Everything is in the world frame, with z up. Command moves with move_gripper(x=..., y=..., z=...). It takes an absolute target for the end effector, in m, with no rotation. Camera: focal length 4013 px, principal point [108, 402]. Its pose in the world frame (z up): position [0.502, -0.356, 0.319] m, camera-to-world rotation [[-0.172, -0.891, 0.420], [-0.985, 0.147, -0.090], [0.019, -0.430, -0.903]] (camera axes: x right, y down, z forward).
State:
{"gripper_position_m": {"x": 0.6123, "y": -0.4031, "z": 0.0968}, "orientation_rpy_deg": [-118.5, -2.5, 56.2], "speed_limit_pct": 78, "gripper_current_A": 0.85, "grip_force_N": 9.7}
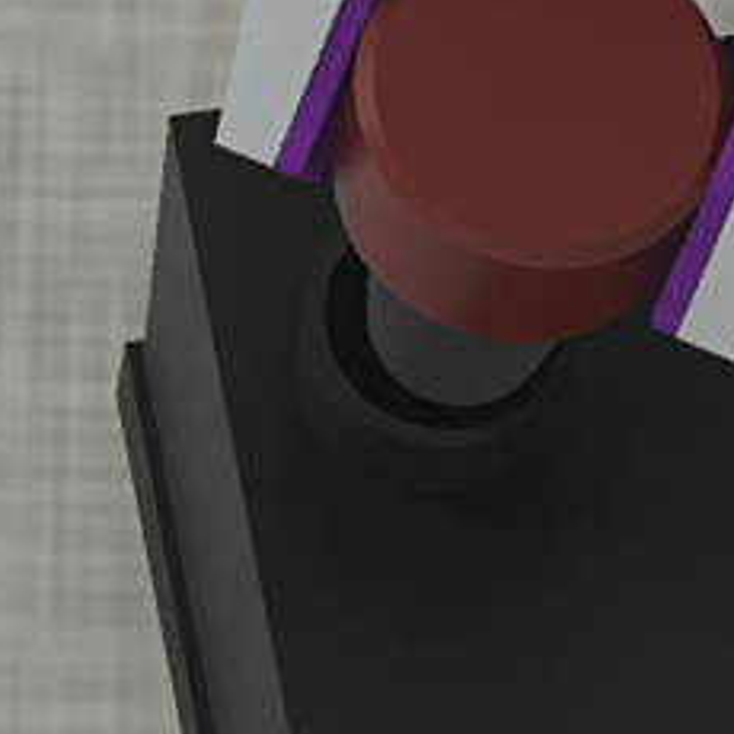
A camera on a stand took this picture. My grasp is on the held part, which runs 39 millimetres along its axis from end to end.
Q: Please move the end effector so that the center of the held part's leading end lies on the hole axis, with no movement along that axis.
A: move_gripper(x=0.6129, y=-0.4023, z=0.0968)

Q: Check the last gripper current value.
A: 0.85 A
